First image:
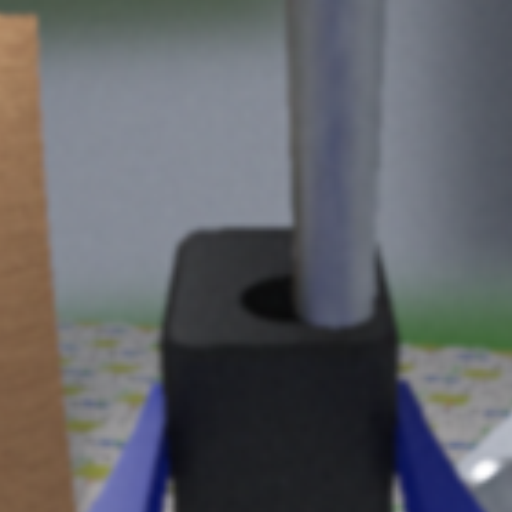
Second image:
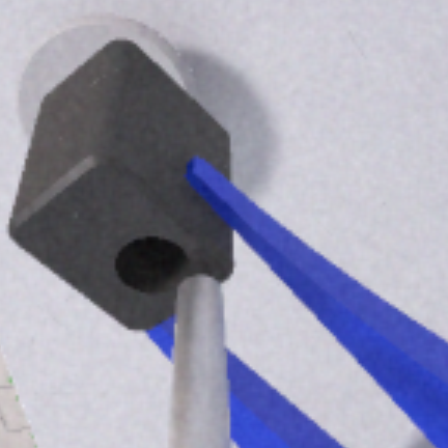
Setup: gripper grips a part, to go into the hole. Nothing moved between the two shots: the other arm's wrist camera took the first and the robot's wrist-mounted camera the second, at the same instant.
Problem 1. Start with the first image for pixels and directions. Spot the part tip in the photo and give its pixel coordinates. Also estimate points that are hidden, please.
[334, 308]
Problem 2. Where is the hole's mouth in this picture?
[297, 298]
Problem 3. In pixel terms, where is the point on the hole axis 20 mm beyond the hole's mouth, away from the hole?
[296, 138]
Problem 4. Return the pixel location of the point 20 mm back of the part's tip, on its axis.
[334, 137]
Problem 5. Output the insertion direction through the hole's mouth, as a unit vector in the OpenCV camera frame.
[-0.01, 0.90, 0.44]
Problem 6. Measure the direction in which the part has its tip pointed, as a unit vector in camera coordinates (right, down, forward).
[-0.01, 0.89, 0.45]
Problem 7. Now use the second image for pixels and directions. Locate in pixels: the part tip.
[200, 292]
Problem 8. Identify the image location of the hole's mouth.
[152, 265]
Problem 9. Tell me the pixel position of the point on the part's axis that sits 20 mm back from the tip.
[199, 370]
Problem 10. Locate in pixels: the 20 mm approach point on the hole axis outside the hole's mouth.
[147, 341]
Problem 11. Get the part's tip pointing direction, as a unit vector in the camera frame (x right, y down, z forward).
[-0.03, -0.77, 0.64]
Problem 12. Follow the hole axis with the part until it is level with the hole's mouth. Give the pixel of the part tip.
[200, 282]
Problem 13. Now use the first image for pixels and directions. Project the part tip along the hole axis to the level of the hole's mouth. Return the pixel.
[334, 331]
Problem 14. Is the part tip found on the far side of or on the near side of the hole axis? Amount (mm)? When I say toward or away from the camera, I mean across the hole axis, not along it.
Near side, 9 mm
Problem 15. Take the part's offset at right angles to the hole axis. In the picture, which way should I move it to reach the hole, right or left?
left
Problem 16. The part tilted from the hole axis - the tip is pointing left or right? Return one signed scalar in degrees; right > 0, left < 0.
0
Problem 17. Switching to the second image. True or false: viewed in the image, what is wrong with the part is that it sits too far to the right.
True
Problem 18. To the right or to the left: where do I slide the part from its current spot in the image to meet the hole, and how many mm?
To the left, 9 mm
